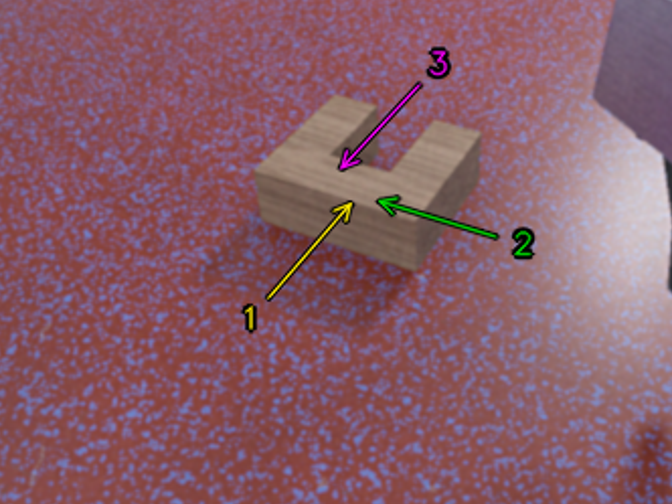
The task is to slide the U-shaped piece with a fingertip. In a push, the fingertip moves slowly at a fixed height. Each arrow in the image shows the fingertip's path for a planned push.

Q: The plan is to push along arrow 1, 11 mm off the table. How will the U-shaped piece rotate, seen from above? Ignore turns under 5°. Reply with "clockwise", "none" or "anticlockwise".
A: none
